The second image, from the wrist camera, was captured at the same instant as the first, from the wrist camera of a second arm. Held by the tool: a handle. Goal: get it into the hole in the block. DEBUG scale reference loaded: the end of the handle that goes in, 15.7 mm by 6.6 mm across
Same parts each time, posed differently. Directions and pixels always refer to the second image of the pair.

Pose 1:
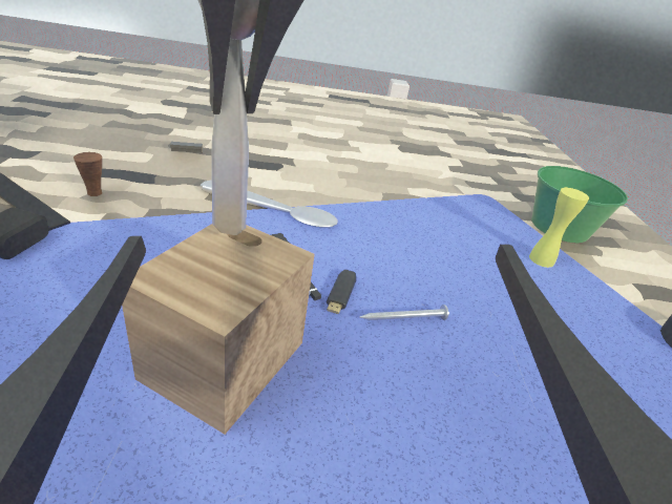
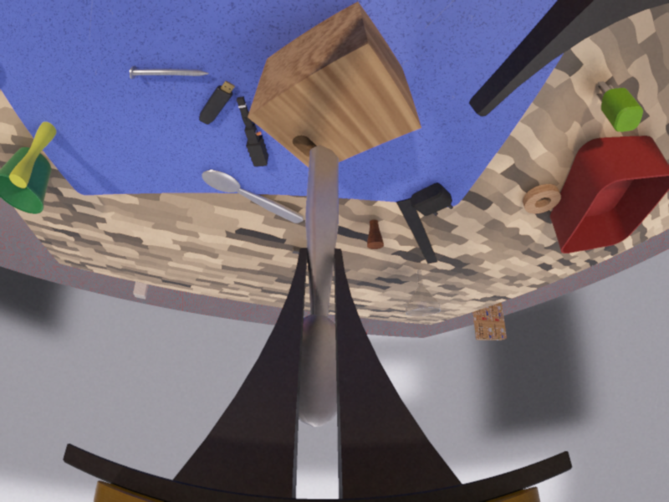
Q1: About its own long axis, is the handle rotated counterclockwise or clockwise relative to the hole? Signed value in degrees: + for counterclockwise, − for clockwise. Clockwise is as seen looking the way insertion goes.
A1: 22
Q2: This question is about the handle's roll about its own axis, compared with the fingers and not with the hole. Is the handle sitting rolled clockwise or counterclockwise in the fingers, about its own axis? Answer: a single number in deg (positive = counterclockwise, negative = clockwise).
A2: -31
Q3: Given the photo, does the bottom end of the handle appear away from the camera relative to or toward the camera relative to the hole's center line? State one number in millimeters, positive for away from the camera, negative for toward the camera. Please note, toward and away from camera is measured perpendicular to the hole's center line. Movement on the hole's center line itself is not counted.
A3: -7
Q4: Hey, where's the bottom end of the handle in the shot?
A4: (324, 149)
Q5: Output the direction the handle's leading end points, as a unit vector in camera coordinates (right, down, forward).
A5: [0.02, -0.91, 0.42]

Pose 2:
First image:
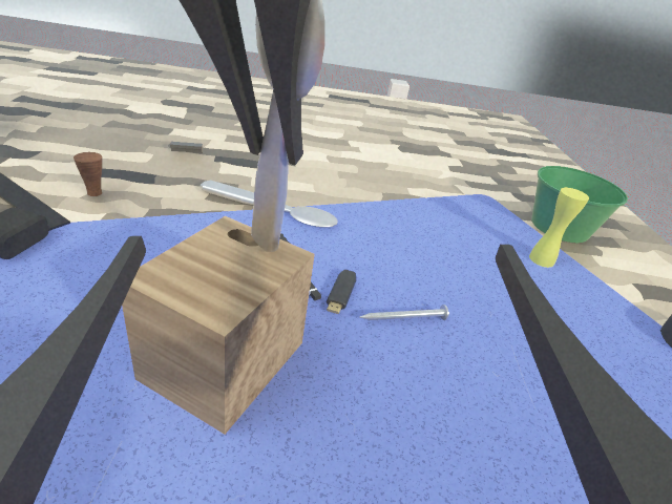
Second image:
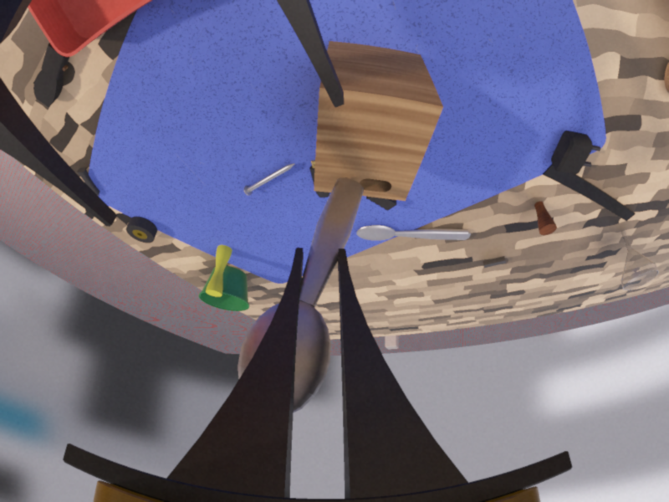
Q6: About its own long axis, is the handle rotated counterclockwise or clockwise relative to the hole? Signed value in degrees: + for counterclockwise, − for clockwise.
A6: -11
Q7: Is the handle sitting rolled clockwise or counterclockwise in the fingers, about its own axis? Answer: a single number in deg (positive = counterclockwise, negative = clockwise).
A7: -15
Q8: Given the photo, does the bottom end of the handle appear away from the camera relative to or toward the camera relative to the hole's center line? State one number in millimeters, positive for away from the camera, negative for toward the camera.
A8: -6
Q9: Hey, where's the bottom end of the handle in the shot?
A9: (351, 182)
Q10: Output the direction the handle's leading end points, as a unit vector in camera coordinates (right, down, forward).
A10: [0.24, -0.68, 0.69]

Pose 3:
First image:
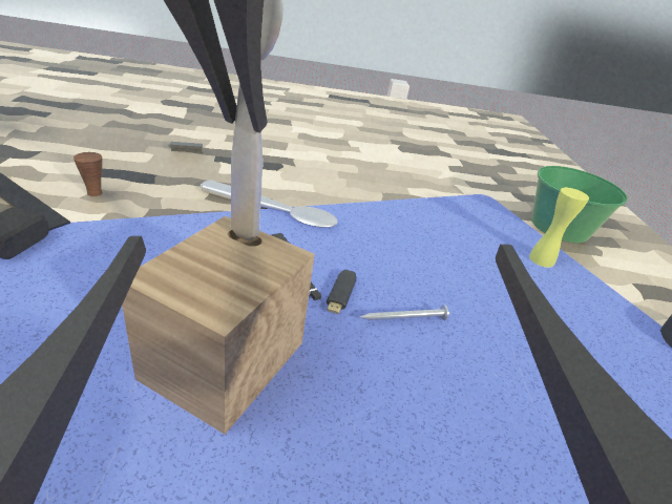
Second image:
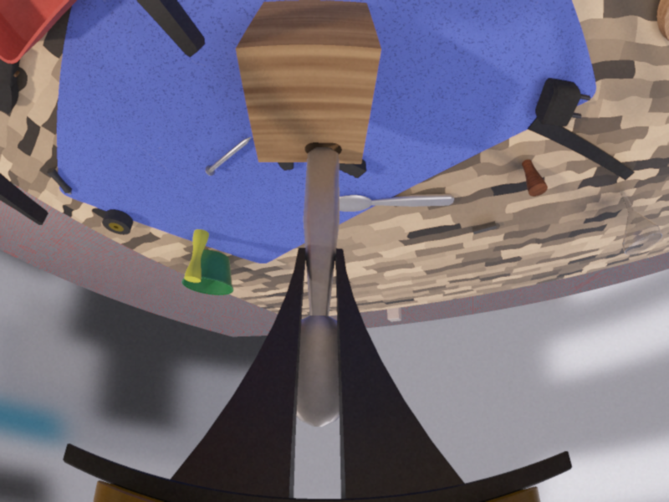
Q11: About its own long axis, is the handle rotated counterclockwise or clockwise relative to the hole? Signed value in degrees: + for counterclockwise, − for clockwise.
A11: 0
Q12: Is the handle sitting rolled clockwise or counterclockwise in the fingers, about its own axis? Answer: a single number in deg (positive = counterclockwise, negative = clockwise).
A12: 0
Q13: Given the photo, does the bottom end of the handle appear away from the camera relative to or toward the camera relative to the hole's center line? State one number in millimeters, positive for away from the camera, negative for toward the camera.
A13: 0
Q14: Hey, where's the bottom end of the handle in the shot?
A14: (323, 150)
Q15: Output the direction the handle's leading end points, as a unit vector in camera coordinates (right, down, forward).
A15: [0.01, -0.91, 0.42]
